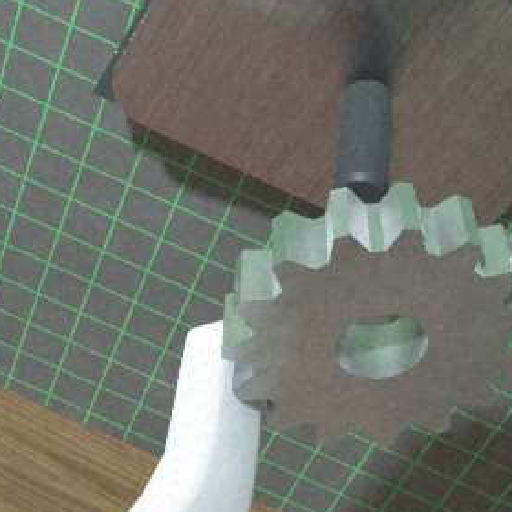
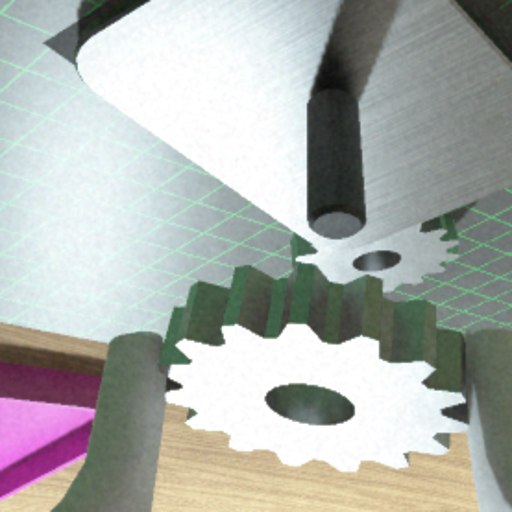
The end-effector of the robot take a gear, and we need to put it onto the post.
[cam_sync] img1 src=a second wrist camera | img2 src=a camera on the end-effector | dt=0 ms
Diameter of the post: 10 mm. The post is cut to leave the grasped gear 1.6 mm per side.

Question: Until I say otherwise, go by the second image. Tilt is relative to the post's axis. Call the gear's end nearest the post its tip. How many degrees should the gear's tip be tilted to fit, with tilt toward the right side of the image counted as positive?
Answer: -8°
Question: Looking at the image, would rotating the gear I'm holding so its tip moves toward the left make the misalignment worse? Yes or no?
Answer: No
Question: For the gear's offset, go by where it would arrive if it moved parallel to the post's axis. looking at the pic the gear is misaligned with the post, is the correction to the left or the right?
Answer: to the right
